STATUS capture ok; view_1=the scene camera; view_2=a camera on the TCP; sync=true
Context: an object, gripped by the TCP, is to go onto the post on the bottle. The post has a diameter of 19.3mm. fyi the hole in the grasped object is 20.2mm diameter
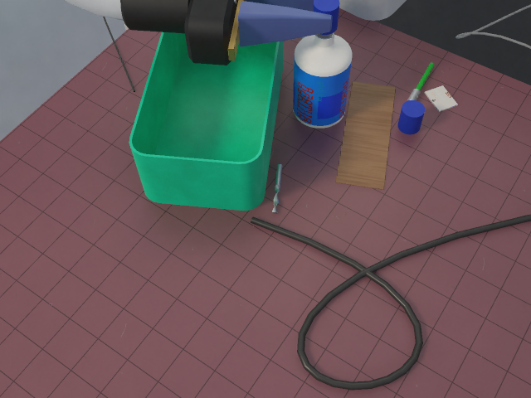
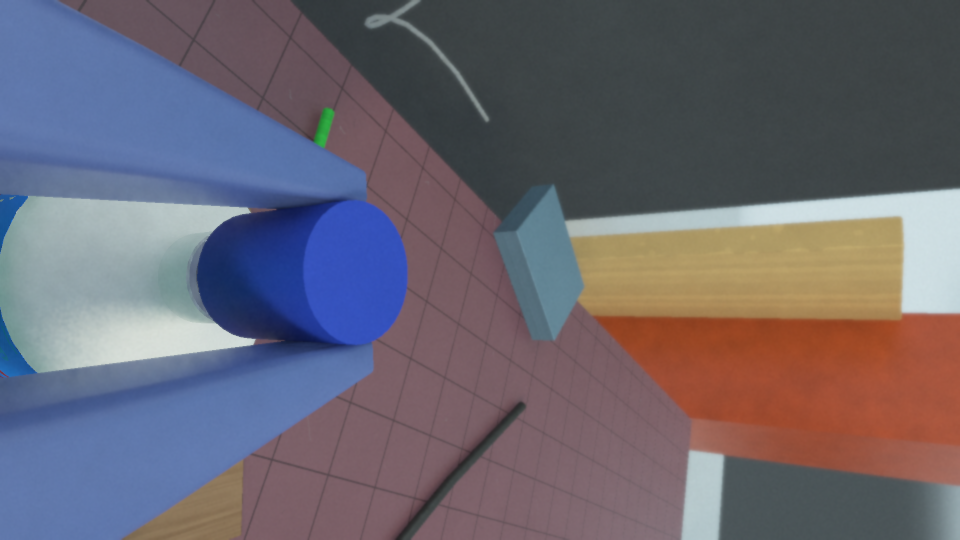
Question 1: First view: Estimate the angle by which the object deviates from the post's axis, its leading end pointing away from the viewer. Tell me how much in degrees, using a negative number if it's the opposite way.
0

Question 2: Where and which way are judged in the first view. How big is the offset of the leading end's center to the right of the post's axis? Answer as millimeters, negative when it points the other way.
-0.4
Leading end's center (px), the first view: (324, 26)
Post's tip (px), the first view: (324, 32)
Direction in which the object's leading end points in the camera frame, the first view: [0.03, 0.55, 0.83]
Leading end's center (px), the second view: (255, 275)
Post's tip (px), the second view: (232, 276)
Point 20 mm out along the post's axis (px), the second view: (297, 274)
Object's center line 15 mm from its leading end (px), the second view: (306, 274)
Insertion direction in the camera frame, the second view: [-0.83, 0.03, 0.55]
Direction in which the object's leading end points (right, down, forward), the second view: [-0.83, 0.03, 0.55]
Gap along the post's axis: 8.0 mm
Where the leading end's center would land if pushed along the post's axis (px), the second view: (230, 276)
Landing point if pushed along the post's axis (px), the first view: (324, 32)
